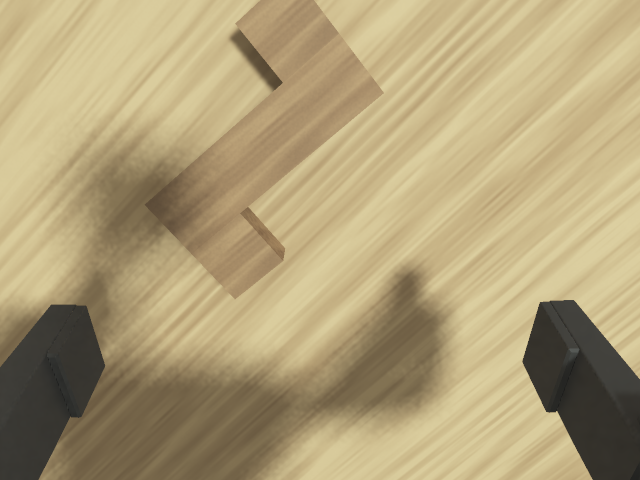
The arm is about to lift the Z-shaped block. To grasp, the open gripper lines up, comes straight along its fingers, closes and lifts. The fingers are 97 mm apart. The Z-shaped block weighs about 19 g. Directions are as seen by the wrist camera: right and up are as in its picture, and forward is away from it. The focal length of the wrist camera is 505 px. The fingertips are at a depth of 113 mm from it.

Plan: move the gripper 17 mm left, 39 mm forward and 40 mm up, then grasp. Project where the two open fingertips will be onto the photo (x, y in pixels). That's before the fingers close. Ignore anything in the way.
[97, 176] and [419, 175]

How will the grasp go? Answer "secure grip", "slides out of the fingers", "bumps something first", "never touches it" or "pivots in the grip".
slides out of the fingers

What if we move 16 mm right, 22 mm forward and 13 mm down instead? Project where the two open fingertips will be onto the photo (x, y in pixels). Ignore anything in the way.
[193, 368] and [555, 365]

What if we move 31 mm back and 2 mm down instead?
[12, 382] and [608, 376]
